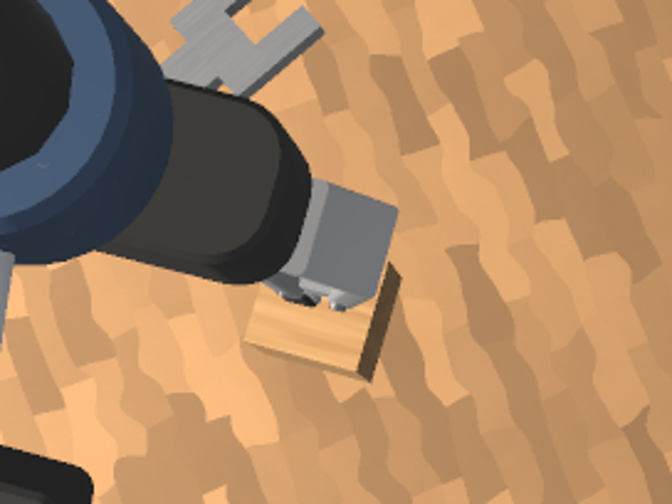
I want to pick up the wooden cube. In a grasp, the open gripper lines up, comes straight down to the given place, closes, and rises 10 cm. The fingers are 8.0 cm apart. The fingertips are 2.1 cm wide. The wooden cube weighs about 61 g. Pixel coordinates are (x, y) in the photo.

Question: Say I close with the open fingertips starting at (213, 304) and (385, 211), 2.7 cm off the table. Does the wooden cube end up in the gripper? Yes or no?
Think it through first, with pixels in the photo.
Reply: Way in: clear.
The fingers overlap it by 2.0 cm from their tips.
They meet a corner or a slope.
That's too steep for friction to hold.
Answer: No
